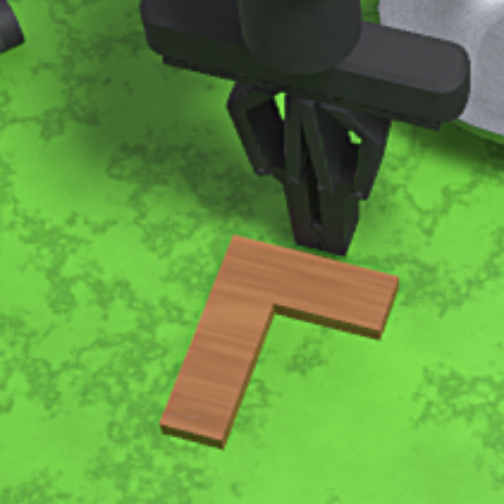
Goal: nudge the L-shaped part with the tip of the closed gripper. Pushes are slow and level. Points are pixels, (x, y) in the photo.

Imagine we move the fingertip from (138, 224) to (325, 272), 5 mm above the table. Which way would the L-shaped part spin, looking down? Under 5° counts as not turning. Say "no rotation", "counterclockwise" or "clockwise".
clockwise
